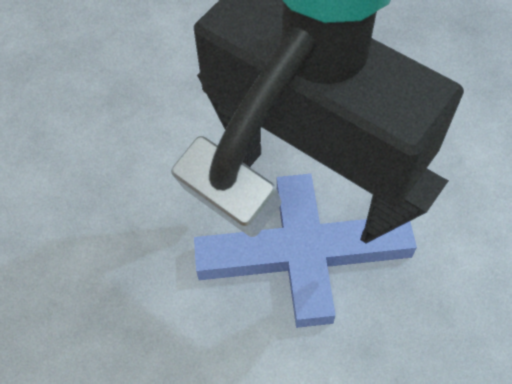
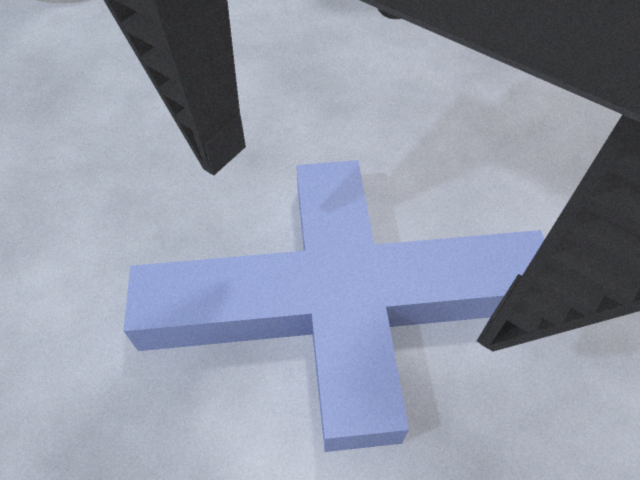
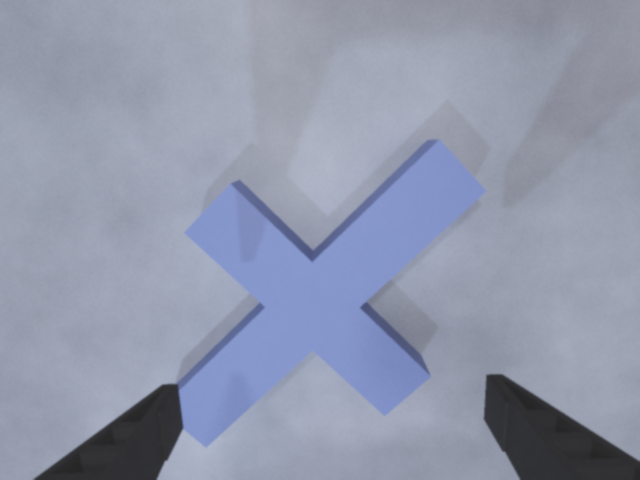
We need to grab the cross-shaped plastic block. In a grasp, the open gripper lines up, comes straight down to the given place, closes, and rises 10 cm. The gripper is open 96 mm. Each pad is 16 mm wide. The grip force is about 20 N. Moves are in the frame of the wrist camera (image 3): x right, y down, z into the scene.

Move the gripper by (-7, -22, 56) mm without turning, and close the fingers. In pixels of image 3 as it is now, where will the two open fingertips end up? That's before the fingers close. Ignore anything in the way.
(207, 307) and (420, 300)

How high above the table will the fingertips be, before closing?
11 mm

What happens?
It's held firmly, and lifts cleanly.

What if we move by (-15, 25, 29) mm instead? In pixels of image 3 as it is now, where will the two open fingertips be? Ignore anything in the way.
(168, 439) and (416, 432)

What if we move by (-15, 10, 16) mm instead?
(154, 417) and (424, 409)

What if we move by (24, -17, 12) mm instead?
(262, 343) and (541, 334)
